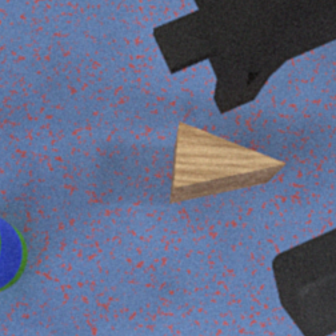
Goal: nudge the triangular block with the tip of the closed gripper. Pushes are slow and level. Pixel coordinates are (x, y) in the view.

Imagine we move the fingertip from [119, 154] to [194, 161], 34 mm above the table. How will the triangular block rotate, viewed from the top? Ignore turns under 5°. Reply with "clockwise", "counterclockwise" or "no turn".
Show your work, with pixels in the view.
In the view, it goes mostly right.
The center of mass is at [207, 168]. Projected to the push's height, it's at [210, 162].
The push's line passes through the center of mass.
Pushing right, through the center of mass, slides it with almost no turn.
Answer: no turn
